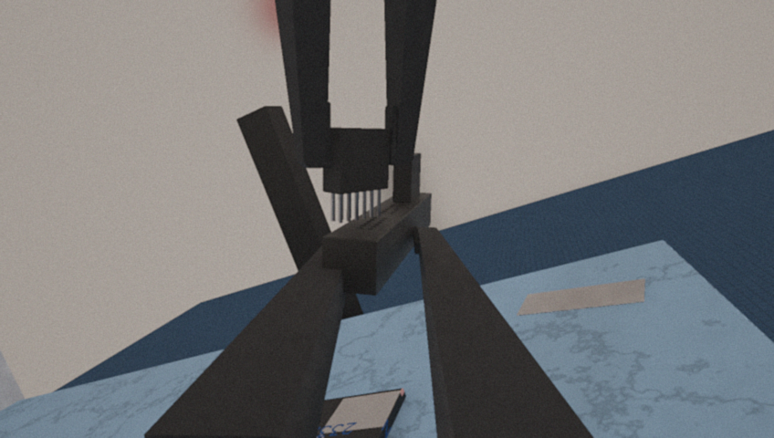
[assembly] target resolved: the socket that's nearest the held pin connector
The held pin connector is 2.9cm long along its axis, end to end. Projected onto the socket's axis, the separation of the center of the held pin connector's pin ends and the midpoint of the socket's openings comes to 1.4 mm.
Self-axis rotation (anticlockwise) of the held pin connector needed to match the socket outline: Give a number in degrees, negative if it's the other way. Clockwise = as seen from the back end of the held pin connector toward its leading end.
28
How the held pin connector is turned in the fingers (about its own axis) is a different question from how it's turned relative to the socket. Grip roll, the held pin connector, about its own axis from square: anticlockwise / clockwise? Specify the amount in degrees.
anticlockwise, 12°
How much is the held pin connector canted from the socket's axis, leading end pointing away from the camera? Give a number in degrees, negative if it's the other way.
0
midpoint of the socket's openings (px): x=372, y=222
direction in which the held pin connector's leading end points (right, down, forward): [-0.02, 0.98, 0.19]
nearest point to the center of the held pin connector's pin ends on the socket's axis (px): x=372, y=218
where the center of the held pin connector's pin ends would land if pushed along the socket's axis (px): x=356, y=222
